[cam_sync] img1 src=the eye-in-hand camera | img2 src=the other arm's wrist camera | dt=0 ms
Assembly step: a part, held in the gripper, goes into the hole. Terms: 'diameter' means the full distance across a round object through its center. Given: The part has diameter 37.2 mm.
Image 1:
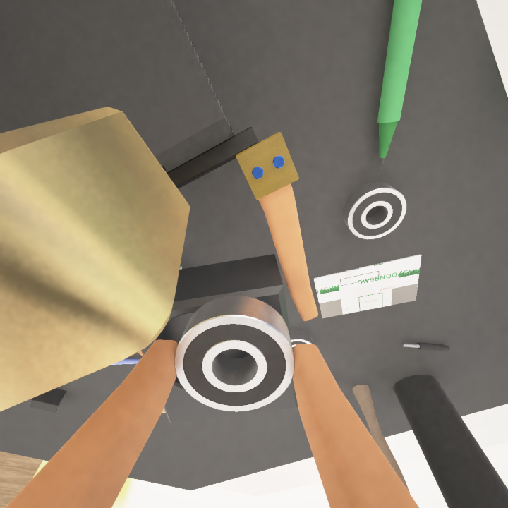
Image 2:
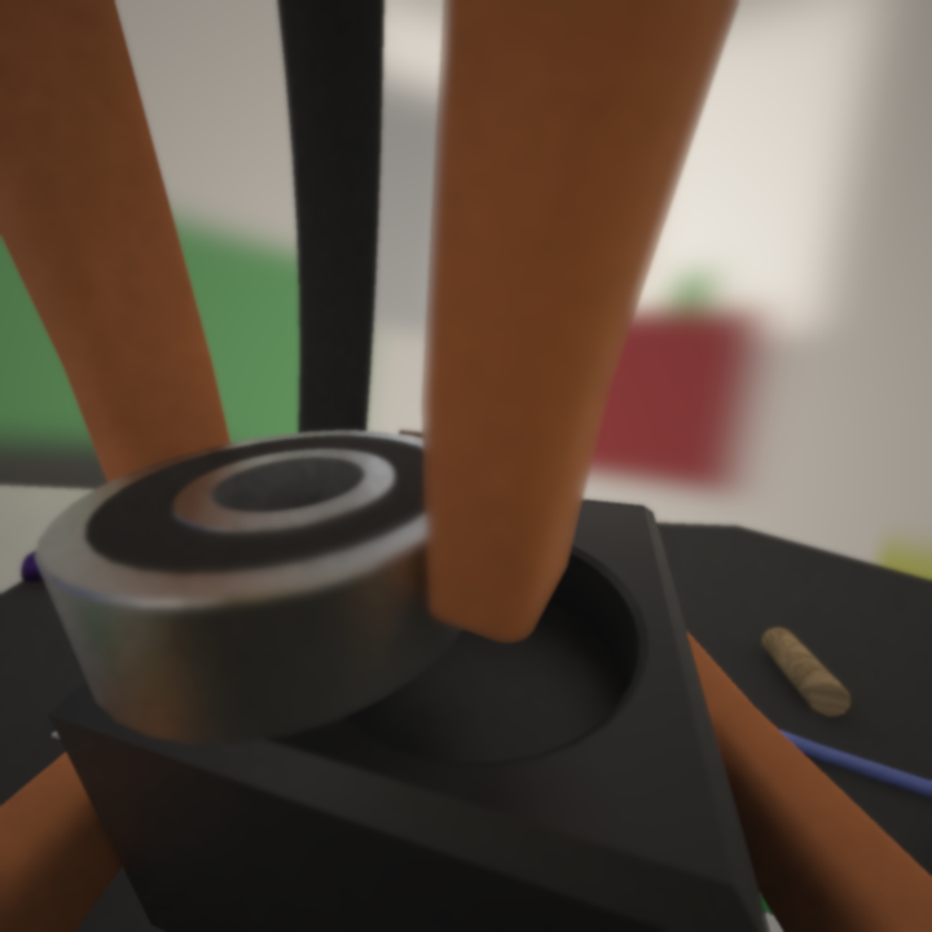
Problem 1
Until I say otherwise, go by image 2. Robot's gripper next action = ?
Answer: Move the part 18.4 mm right. Then push it straight in.
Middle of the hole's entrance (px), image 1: [202, 355]
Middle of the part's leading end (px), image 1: [237, 342]
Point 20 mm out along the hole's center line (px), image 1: [188, 401]
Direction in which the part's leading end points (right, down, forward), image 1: [0.00, -0.31, 0.95]
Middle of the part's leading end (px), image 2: [308, 578]
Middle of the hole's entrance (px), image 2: [473, 601]
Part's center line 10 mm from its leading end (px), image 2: [294, 495]
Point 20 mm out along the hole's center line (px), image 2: [472, 446]
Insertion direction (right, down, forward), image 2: [0.01, 0.94, 0.35]
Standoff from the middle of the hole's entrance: 6.2 mm
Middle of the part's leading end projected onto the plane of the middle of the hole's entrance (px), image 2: [316, 624]
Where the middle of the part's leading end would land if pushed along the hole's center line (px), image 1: [238, 331]
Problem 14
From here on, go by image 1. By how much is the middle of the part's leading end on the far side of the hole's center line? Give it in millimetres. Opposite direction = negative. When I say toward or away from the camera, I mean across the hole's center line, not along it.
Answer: -14.2
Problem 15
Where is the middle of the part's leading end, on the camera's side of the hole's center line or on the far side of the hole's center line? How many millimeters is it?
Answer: Camera's side, 14.2 mm
